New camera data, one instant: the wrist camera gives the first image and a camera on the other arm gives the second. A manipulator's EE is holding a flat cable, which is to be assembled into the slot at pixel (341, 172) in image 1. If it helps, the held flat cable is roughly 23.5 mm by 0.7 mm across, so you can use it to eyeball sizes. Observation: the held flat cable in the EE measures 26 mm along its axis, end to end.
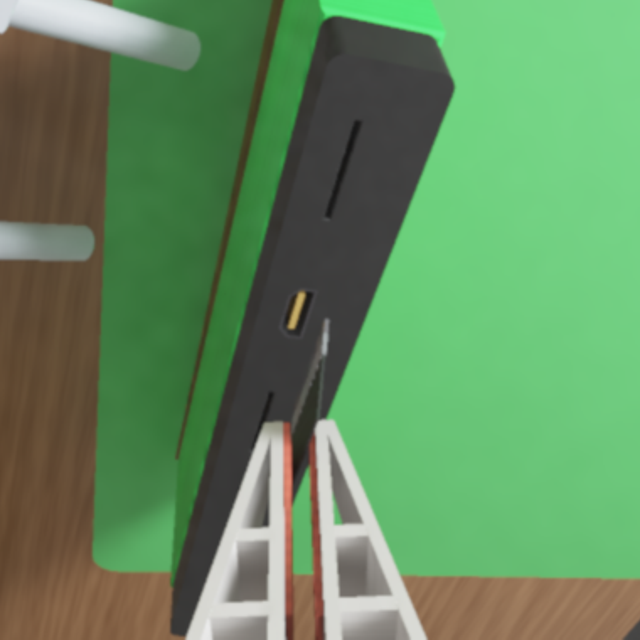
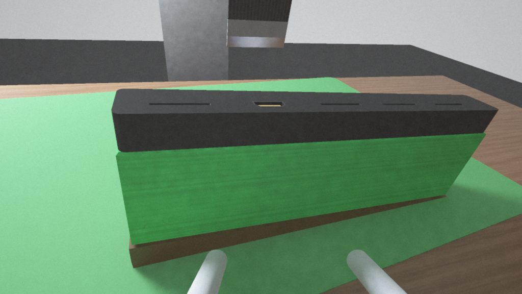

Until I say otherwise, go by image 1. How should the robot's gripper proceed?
Tilt the flat cable's tail end 7° right and 7° away from the camera, pivoting on its leading end. Shift the flat cable 10.8 mm right and 27.0 mm towards the camera. Then slide it straight in.
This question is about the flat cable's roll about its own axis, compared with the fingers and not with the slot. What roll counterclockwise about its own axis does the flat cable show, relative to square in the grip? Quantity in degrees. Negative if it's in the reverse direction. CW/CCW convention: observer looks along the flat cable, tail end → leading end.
-16
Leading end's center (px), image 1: (311, 363)
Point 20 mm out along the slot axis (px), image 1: (352, 235)
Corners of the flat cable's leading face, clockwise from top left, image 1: (324, 319), (328, 320), (298, 404), (294, 403)
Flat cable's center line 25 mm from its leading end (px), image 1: (300, 461)
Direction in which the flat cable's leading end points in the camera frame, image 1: [0.05, -0.55, 0.83]
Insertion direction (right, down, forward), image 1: [-0.09, -0.63, 0.77]
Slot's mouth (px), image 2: (180, 104)
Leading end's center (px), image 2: (255, 46)
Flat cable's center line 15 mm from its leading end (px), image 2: (260, 5)
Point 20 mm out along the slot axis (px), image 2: (180, 54)
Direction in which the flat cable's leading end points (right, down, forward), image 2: [-0.12, 0.73, 0.67]
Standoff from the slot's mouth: 25.0 mm
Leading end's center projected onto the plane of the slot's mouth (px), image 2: (248, 105)
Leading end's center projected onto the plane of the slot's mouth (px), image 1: (303, 278)
